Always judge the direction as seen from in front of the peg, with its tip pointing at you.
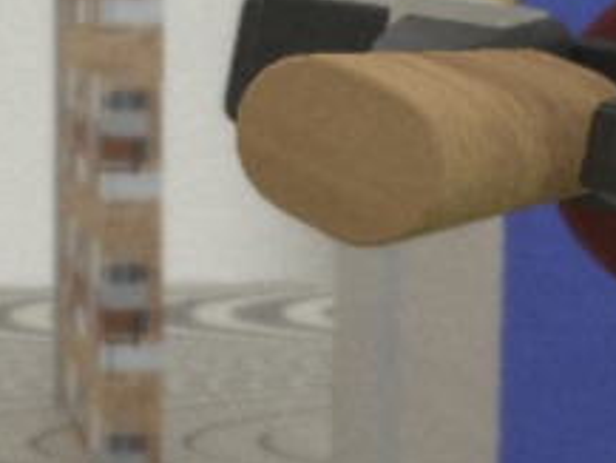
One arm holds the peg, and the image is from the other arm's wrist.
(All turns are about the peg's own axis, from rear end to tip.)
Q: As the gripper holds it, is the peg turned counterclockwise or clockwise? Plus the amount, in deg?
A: Clockwise, 13°
